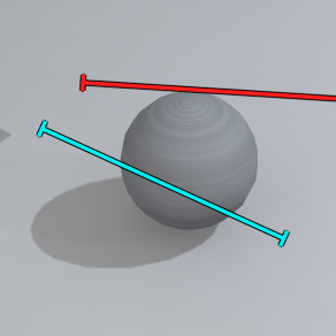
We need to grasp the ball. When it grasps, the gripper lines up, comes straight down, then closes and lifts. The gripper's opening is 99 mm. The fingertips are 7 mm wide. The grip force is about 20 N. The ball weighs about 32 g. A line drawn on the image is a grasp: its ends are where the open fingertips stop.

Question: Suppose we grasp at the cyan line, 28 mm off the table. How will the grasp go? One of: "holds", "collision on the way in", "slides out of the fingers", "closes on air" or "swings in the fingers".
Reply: slides out of the fingers
